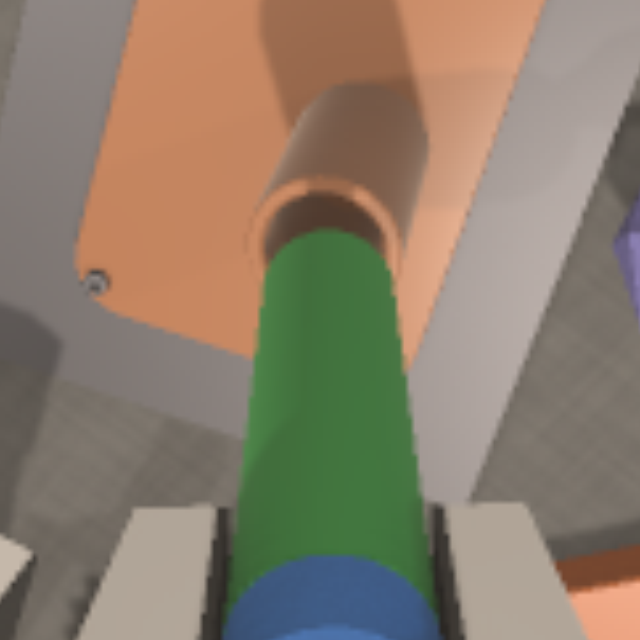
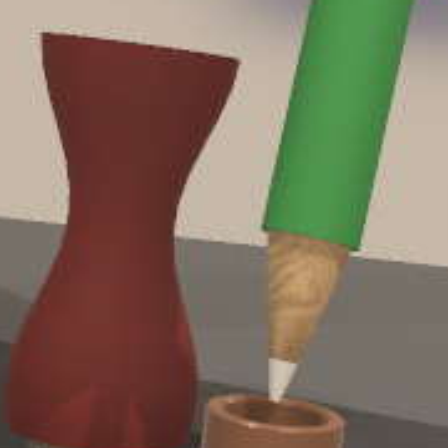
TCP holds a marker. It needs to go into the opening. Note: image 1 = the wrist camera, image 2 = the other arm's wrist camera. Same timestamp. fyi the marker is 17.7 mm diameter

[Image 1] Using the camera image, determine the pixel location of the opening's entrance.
(323, 250)

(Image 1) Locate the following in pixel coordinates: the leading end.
(328, 235)

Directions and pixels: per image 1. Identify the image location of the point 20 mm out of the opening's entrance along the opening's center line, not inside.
(302, 308)

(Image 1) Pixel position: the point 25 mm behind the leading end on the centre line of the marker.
(328, 285)

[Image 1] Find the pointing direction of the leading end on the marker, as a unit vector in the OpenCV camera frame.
[-0.01, -0.31, 0.95]

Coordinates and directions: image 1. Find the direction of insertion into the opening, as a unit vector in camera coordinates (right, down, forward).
[0.14, -0.43, 0.89]

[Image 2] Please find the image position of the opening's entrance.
(275, 411)

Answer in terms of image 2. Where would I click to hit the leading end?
(274, 401)

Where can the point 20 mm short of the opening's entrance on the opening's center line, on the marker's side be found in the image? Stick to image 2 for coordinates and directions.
(291, 297)

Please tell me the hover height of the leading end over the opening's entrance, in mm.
1.0

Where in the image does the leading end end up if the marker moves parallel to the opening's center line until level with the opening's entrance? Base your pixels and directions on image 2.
(273, 406)

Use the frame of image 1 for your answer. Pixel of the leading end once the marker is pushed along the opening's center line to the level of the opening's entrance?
(329, 232)

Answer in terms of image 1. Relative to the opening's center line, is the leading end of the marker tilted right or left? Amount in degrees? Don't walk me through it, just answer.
6° left

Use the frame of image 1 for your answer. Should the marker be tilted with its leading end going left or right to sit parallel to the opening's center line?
Right

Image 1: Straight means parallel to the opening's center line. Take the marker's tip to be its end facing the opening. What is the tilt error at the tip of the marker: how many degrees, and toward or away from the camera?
10° away from the camera

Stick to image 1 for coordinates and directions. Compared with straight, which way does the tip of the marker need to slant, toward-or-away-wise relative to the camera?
Toward the camera

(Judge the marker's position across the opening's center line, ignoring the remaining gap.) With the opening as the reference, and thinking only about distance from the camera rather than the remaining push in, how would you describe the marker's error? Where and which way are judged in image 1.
Closer to the camera than the target

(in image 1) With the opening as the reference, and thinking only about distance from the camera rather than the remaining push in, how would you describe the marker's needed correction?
Further from the camera
